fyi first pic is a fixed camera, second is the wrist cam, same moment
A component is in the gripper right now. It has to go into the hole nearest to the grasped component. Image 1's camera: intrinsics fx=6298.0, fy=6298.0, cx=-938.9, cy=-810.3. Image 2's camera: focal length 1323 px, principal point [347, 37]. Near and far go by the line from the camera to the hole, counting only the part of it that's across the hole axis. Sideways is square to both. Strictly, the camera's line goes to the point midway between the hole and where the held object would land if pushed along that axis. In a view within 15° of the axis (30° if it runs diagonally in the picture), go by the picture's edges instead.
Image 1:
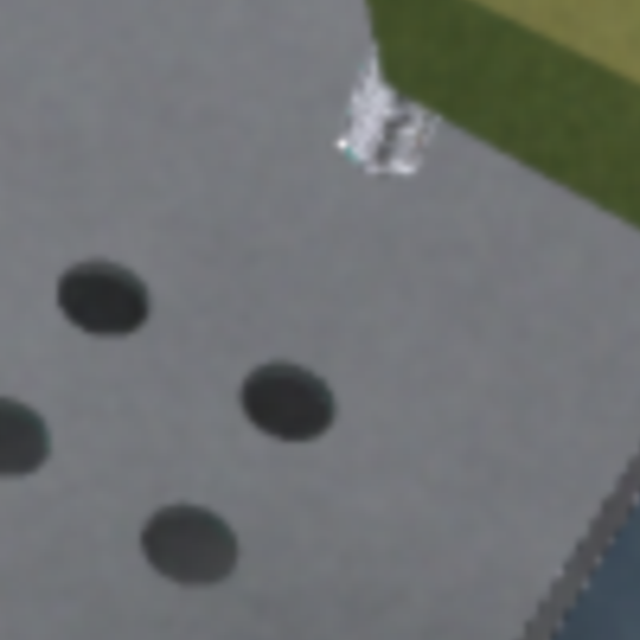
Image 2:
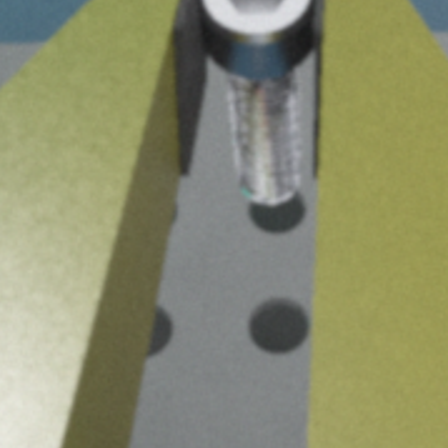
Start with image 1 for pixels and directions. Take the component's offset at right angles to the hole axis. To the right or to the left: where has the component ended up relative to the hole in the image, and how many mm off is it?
To the right, 1.1 mm

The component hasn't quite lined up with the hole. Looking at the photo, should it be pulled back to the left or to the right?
It should be pulled back to the left.

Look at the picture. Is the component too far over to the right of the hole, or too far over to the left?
right
